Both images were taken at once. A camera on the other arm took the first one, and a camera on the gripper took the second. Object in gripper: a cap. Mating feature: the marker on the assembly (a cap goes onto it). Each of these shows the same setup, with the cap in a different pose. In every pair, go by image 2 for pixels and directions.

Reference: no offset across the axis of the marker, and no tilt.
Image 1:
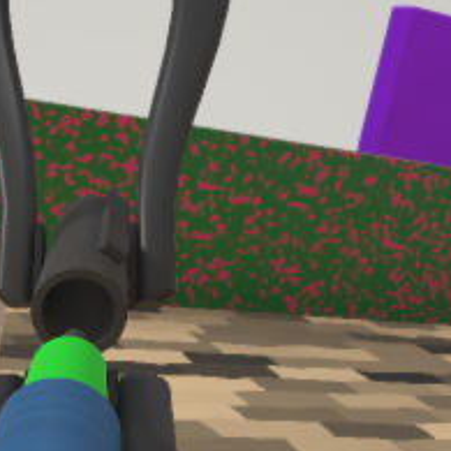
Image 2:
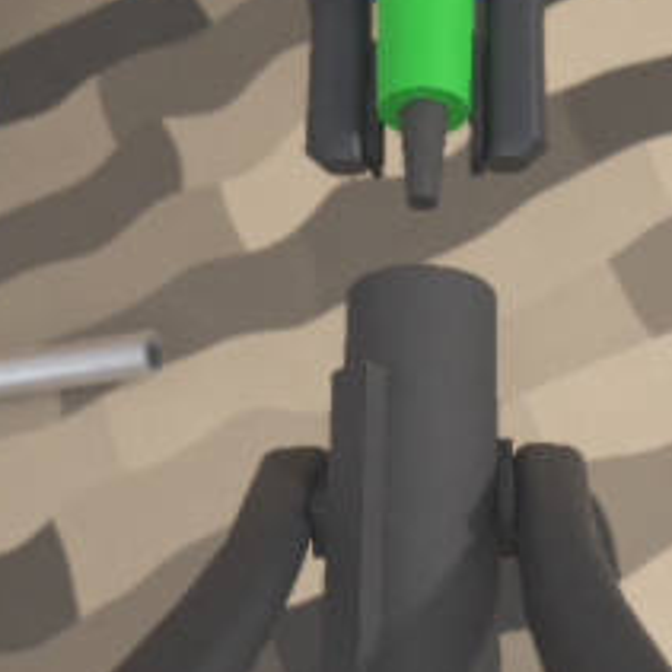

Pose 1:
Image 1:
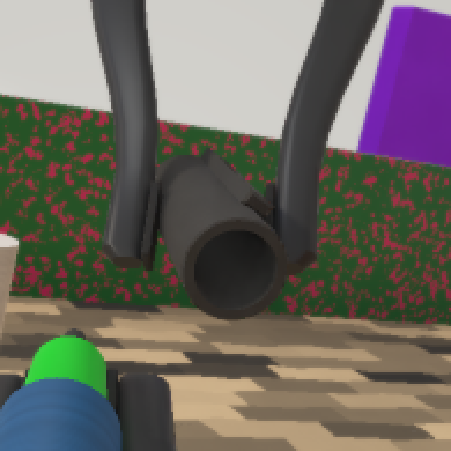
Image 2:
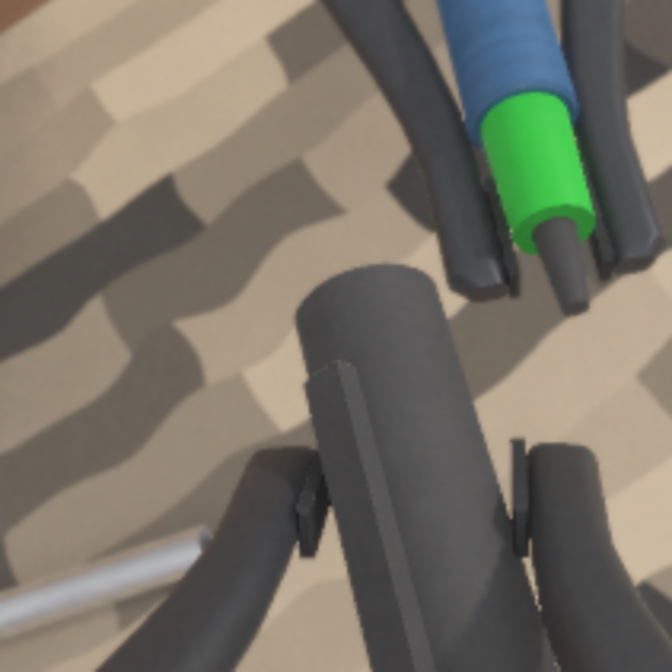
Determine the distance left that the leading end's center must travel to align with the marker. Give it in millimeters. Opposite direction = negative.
-21.5
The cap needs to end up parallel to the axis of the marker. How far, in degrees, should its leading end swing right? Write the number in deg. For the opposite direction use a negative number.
5
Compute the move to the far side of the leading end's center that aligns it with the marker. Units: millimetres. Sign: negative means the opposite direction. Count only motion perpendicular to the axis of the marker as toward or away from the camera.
11.4

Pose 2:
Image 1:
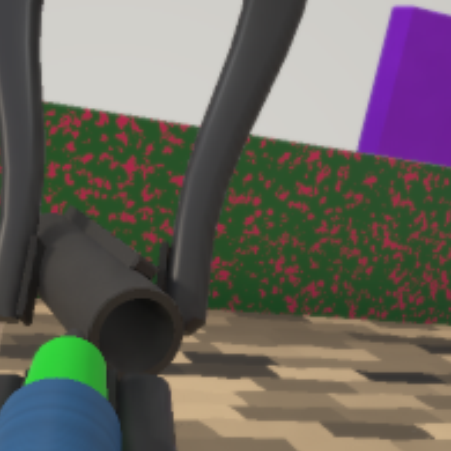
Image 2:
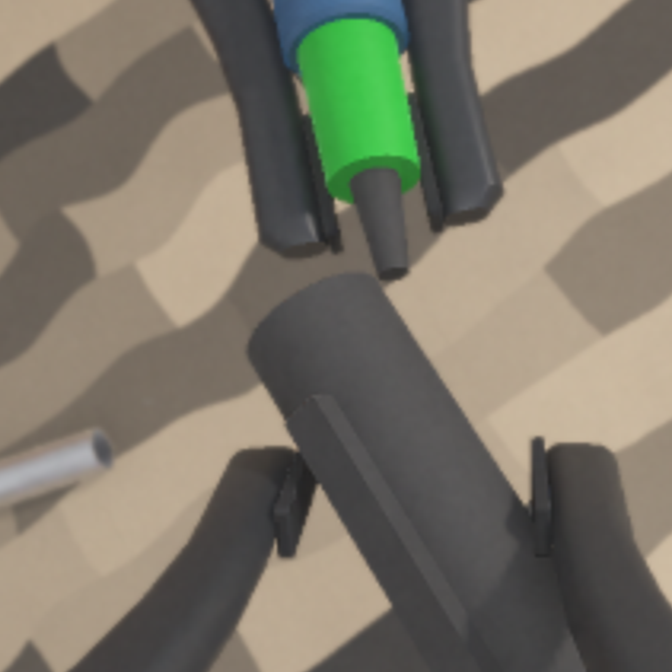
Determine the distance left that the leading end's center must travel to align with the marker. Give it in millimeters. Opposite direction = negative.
-8.8
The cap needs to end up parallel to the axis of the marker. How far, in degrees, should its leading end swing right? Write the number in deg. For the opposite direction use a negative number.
20
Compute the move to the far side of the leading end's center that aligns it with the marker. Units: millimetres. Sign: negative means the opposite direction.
-1.0

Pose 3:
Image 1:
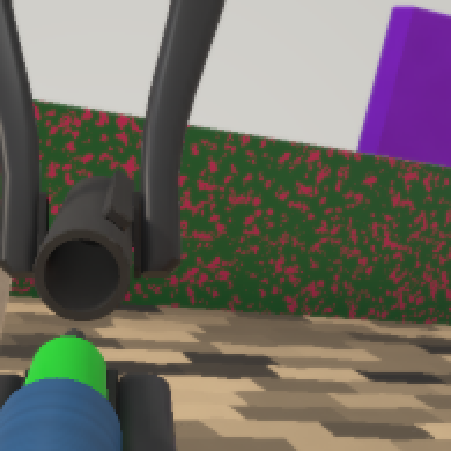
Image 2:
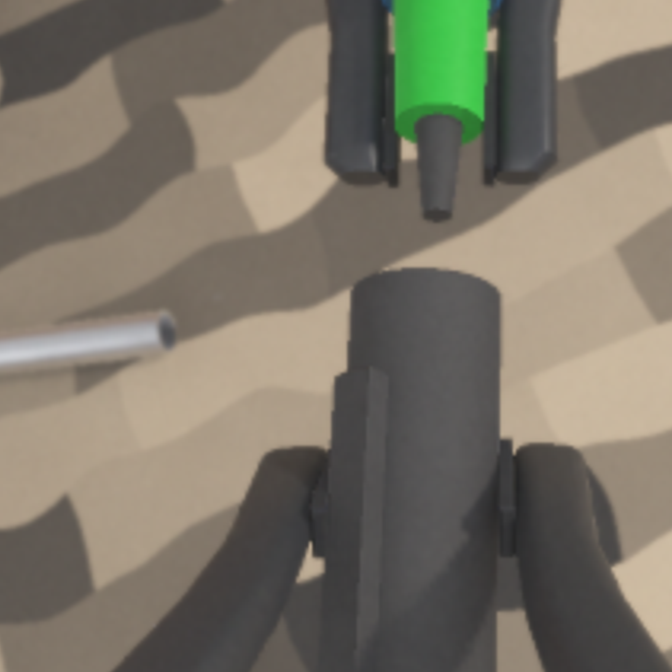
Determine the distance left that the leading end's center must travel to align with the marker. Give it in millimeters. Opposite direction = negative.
-0.9
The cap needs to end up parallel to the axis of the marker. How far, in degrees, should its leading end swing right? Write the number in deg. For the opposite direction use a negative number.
-1
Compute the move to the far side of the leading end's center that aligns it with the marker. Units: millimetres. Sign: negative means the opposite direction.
5.7

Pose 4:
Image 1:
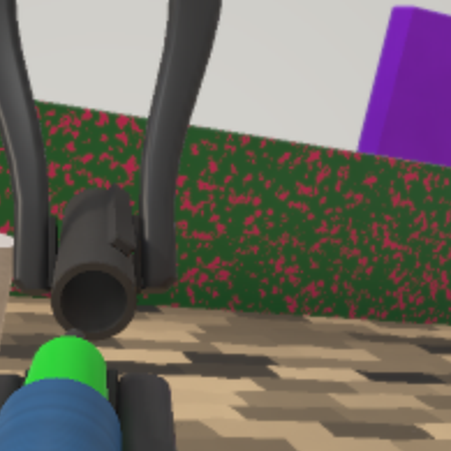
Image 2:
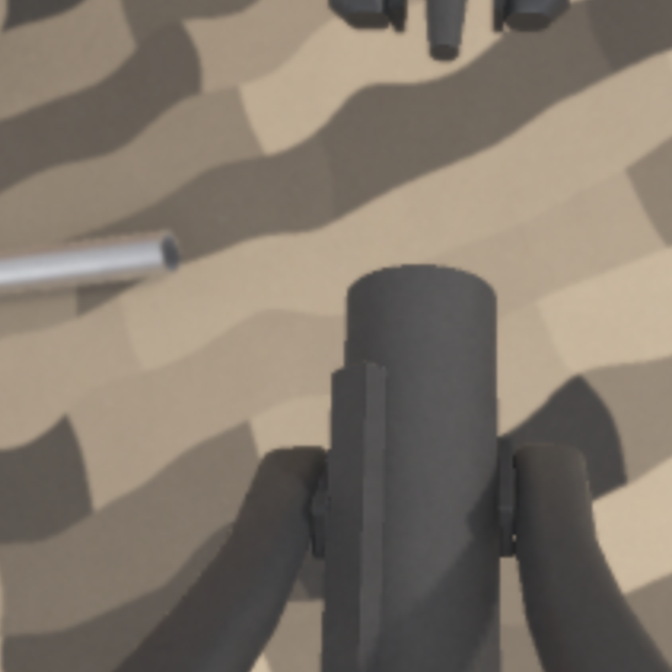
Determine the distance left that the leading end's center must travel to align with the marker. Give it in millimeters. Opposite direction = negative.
-1.3
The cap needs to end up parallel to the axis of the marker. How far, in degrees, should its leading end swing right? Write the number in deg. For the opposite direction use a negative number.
2
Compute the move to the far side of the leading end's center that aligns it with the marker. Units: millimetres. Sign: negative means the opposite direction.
-3.6
